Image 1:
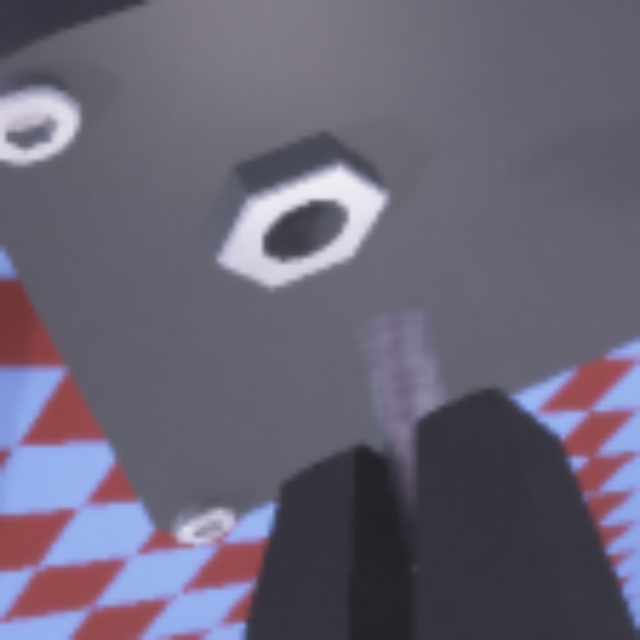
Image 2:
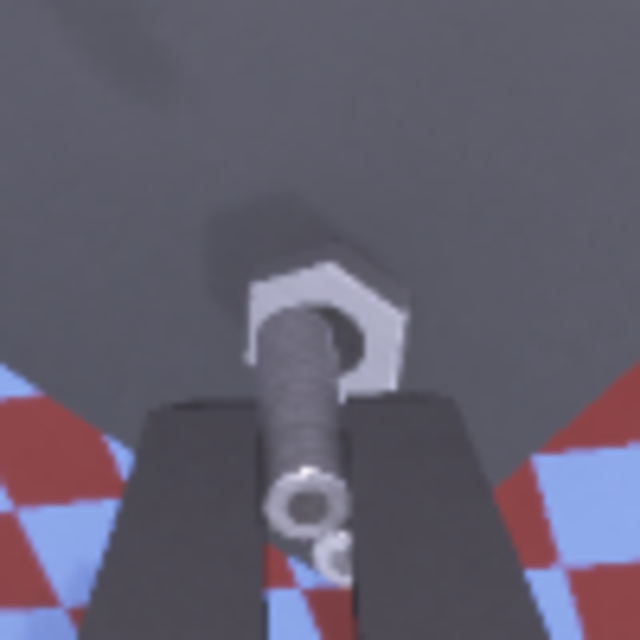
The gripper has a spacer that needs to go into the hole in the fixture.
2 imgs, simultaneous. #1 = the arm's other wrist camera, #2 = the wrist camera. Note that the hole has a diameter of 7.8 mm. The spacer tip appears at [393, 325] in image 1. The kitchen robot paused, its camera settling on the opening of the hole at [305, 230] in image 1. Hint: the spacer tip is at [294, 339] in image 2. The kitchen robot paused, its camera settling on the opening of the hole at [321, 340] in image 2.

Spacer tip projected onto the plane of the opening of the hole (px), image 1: [350, 246]
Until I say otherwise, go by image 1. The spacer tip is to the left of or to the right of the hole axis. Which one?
Right
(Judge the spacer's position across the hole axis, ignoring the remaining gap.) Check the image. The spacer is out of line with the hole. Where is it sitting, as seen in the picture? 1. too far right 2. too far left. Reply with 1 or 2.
1
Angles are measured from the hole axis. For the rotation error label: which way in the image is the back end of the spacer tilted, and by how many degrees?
Left, 14°
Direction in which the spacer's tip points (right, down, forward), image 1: [-0.23, -0.92, 0.31]
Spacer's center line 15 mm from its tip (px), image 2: [304, 458]
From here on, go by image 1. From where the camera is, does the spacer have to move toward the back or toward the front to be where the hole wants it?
front
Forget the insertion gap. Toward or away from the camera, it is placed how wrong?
Too far away from the camera
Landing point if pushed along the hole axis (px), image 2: [318, 280]
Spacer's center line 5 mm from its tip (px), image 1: [405, 380]
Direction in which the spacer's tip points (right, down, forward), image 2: [-0.10, -0.55, 0.83]
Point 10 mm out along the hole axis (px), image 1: [355, 324]
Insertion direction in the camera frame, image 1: [-0.45, -0.79, 0.42]
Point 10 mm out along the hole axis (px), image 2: [294, 410]
